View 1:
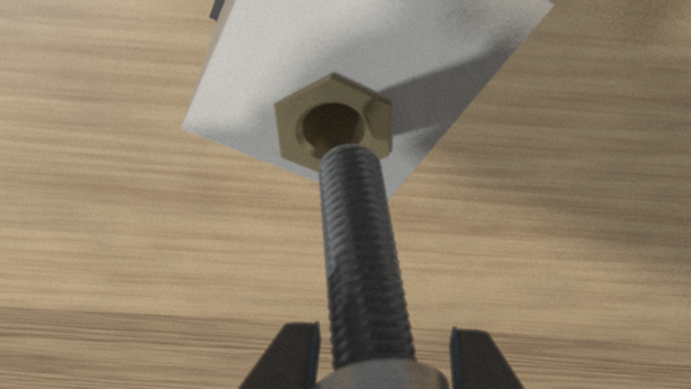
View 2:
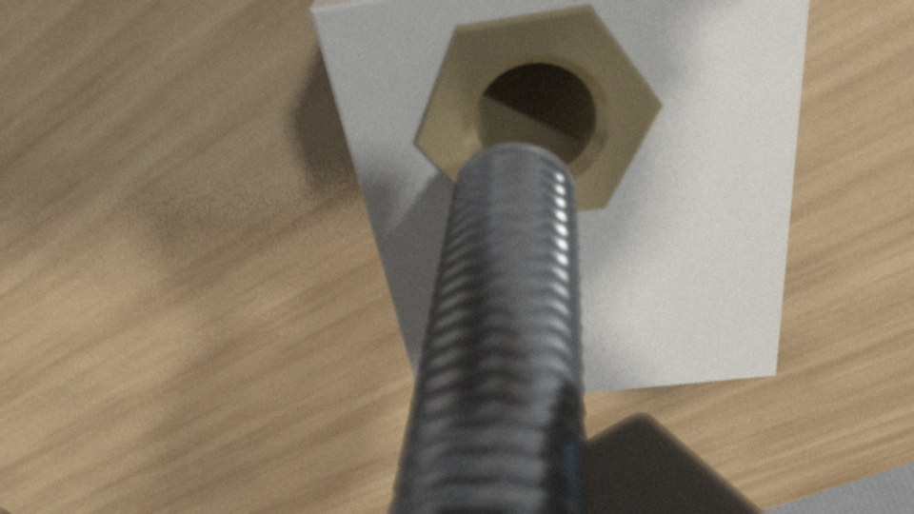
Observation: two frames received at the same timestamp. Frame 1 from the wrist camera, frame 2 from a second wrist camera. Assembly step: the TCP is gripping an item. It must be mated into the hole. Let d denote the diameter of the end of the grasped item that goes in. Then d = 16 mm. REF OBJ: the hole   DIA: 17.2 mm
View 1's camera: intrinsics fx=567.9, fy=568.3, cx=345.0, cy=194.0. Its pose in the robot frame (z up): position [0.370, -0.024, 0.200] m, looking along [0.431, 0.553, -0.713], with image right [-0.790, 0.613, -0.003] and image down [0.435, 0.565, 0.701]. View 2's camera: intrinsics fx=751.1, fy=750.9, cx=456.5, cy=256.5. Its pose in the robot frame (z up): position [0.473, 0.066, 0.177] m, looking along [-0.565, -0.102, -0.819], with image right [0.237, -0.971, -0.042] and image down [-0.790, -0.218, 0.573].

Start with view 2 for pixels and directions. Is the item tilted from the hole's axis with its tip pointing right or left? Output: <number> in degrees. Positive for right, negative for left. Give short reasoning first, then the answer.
Tip at (515, 193)
30 mm back along its center line: (500, 364)
If it were straight, that would be at (521, 353)
The difference has a component of 22.1 px left
At about 10.48 px/mm, that's 22.1 / 10.48 = 2.1 mm
Its back end leans asin(2.1 / 30) = 4° that way, so its tip points right
Answer: 4
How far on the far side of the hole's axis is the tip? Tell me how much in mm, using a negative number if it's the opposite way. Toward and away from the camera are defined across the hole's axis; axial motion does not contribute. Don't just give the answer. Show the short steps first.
View 2: tip at (515, 193), hole at (536, 126)
View 1: tip at (349, 166), hole at (333, 132)
Let g be the gap along the axis, d the offset away from view 2's camera, and s the offset to the right in view 2
s ≈ -3.4 mm
In view 2 it looks 8.1 mm out along the axis: 0.43 g + 0.9 d + 0.03 s = 8.1
In view 1 it looks 8.4 mm out along the axis: 0.62 g - 0.68 d - 0.39 s = 8.4
Solving: g = 14.0 mm, d = 2.4 mm
Answer: 2.4
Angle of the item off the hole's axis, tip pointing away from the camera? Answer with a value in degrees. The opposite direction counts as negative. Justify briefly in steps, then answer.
Tip at (515, 193)
30 mm back along its center line: (500, 364)
If it were straight, that would be at (521, 353)
The difference has a component of 10.3 px away from the camera
At about 7.78 px/mm, that's 10.3 / 7.78 = 1.3 mm
Its back end leans asin(1.3 / 30) = 2° that way, so its tip points towards the camera
Answer: -2
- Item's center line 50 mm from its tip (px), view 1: (372, 343)
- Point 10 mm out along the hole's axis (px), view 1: (333, 157)
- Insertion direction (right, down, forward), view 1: [0.00, -0.70, 0.71]
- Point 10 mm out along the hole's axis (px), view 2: (539, 159)
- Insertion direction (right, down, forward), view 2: [0.04, -0.57, 0.82]
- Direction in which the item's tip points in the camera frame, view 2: [0.11, -0.61, 0.78]
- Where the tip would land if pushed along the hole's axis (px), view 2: (513, 144)
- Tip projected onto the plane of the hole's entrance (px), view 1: (349, 132)
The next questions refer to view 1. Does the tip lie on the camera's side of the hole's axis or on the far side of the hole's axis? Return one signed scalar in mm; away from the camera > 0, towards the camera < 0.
-0.4
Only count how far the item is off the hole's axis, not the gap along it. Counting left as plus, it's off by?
-4.2 mm
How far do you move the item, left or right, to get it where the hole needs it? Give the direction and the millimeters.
4.2 mm left
